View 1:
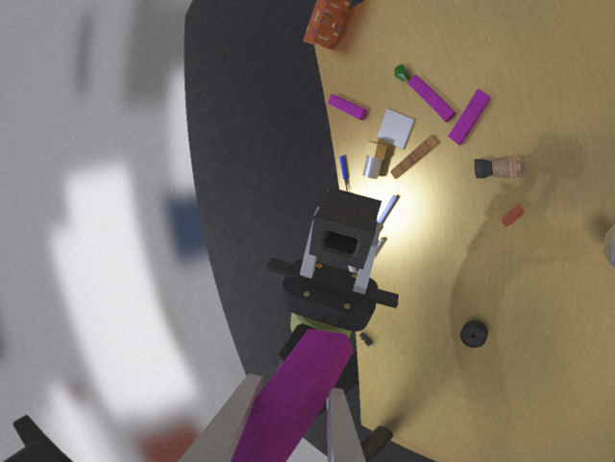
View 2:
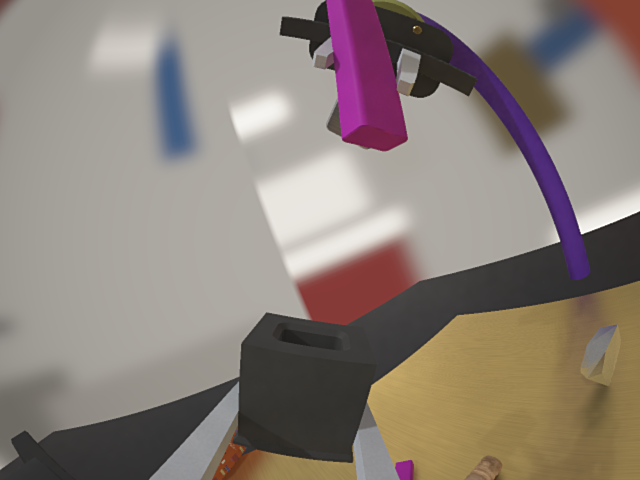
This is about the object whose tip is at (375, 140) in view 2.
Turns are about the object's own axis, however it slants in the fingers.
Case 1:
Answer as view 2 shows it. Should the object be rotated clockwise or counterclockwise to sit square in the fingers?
counterclockwise
